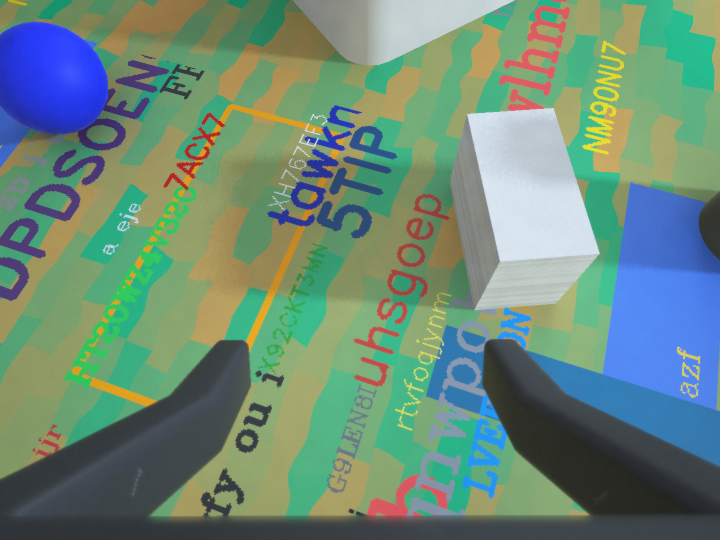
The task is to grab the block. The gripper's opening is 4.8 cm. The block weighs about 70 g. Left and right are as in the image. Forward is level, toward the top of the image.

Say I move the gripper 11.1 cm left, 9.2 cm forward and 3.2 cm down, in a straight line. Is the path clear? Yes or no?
Yes
